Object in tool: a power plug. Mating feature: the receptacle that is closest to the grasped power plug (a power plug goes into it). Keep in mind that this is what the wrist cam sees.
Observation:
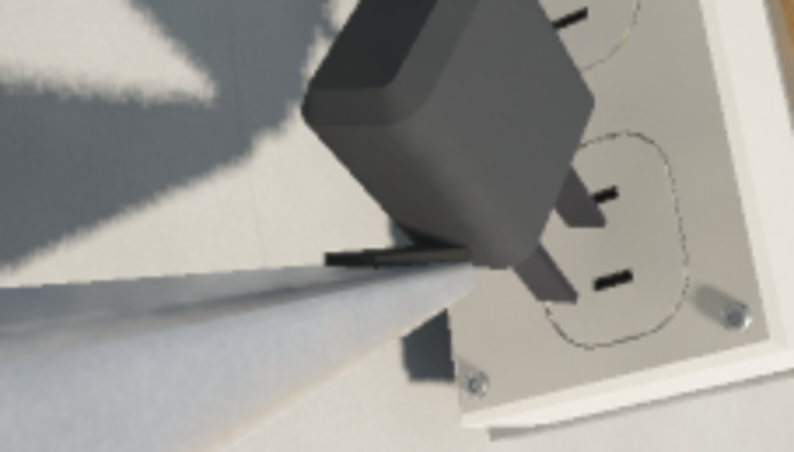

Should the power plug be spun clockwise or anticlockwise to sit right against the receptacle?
anticlockwise
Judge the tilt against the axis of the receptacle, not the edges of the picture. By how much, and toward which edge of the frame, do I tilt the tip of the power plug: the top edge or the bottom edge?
26.9° toward the top edge
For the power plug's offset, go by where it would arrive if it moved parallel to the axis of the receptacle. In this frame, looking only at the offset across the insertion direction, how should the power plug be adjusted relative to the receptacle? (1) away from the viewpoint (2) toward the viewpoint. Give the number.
2
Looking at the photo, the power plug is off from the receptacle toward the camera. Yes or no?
No
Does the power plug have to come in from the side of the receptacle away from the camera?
Yes
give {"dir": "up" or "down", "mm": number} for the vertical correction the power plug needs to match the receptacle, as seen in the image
{"dir": "up", "mm": 4}
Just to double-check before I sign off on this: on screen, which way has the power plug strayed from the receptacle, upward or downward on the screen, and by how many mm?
Downward, 4 mm
